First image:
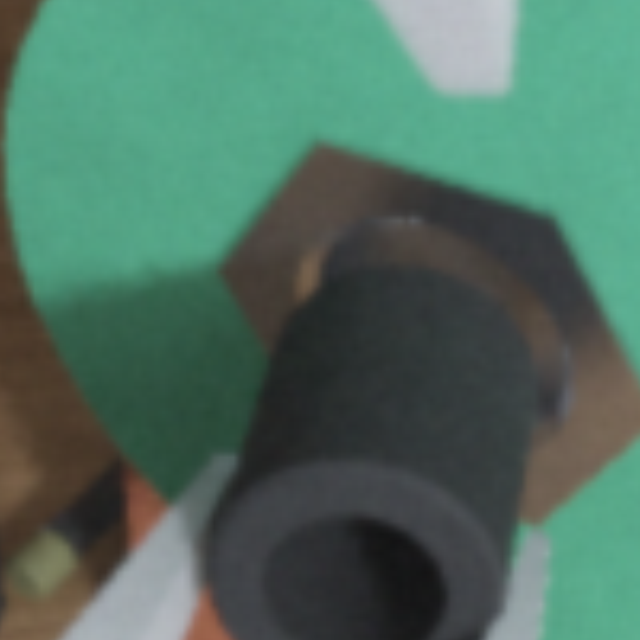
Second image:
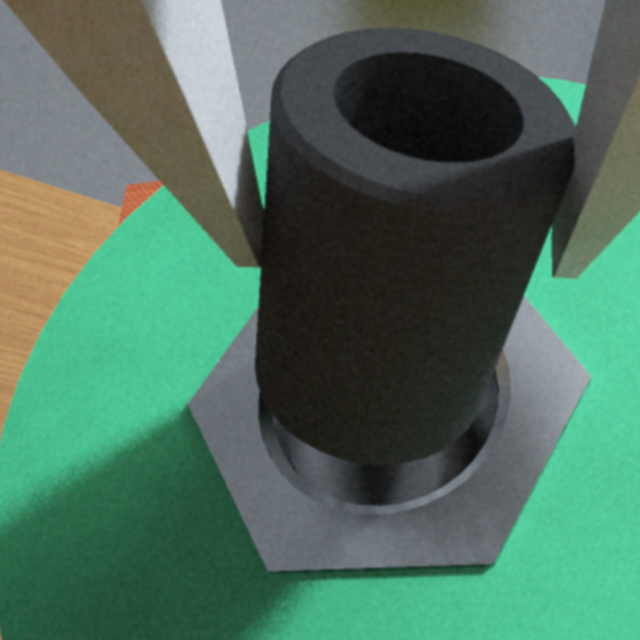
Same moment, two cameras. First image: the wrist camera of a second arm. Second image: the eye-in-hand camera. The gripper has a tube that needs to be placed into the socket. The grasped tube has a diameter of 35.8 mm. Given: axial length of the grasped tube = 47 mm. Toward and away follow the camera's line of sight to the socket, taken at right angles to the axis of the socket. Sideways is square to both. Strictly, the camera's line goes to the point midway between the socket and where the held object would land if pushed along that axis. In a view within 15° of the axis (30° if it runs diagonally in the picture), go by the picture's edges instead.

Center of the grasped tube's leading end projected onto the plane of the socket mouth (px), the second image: (380, 391)
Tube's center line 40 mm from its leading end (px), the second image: (418, 155)
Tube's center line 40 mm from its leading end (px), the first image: (363, 555)
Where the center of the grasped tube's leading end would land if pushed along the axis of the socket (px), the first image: (431, 343)
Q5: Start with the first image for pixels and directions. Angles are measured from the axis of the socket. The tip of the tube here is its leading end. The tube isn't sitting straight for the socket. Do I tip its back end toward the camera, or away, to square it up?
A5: Away
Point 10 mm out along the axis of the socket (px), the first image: (400, 389)
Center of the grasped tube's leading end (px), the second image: (370, 367)
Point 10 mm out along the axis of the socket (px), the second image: (369, 361)
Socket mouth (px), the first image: (433, 343)
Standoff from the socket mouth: 8.1 mm
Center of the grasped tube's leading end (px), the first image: (405, 380)
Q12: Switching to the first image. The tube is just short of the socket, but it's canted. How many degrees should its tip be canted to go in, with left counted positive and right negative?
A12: -11.9°
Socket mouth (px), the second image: (381, 390)
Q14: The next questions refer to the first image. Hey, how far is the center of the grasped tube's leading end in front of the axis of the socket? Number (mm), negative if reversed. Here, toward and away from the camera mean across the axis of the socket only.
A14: -0.2
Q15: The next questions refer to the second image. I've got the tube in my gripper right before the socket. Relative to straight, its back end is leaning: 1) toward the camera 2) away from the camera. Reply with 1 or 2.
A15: 2
